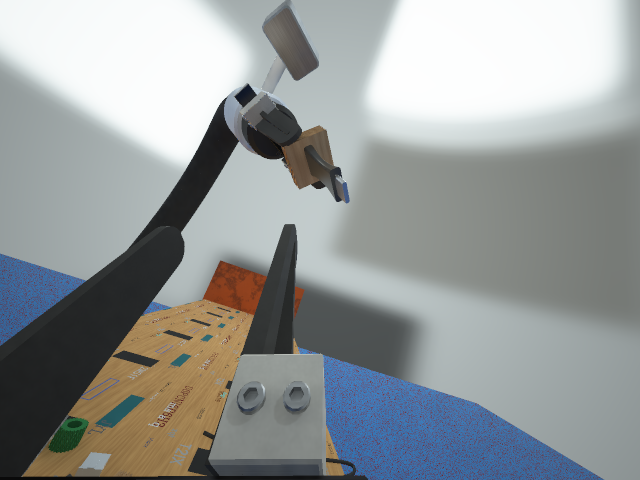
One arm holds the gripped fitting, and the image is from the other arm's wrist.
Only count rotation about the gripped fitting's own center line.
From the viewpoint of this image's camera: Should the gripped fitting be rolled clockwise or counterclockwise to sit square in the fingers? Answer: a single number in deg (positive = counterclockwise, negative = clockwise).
19

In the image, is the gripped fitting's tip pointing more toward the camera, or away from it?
toward
